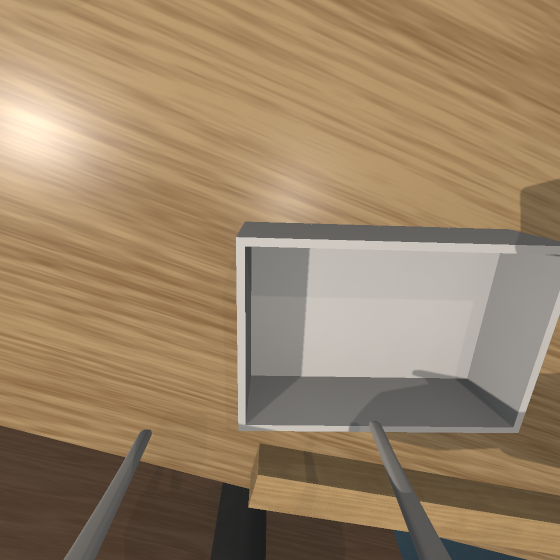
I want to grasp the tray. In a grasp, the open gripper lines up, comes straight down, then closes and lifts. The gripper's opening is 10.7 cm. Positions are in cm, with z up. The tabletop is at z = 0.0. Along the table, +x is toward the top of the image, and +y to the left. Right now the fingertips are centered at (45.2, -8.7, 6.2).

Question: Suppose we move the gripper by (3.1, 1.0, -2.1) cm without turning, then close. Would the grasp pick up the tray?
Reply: Yes

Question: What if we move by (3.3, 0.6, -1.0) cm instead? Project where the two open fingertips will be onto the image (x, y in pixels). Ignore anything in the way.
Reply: (137, 362) and (356, 355)

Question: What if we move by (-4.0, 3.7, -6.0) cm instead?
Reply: (137, 411) and (288, 406)

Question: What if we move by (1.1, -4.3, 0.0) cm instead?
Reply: (239, 412) and (459, 403)

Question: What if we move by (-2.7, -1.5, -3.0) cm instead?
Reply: (200, 427) and (375, 421)

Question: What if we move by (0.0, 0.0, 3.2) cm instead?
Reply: (121, 496) and (392, 485)

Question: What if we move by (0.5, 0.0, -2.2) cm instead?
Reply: (165, 394) and (358, 387)

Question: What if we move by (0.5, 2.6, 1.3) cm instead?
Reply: (81, 446) and (321, 437)
